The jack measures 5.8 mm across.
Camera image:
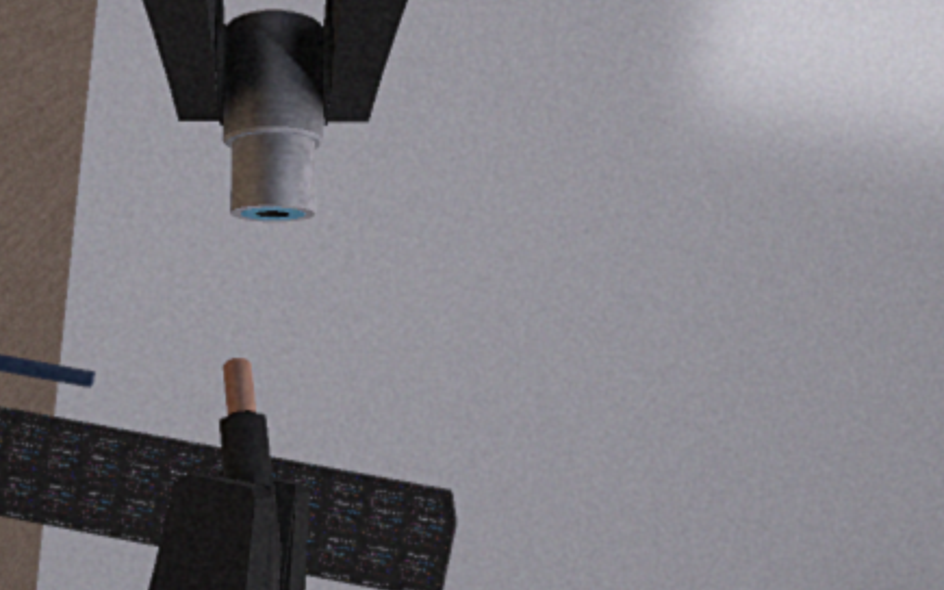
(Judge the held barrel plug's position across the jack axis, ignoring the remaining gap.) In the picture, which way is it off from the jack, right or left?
left
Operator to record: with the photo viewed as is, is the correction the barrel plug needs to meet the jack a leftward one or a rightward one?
Rightward
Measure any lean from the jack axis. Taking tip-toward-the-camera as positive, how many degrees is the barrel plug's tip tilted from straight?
-12 degrees
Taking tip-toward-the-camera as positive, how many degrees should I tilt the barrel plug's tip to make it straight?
12 degrees
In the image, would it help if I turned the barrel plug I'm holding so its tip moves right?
Yes
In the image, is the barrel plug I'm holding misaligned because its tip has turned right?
No
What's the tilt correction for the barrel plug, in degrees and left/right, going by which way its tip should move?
7° right
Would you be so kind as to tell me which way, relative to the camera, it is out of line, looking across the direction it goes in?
Away from the camera
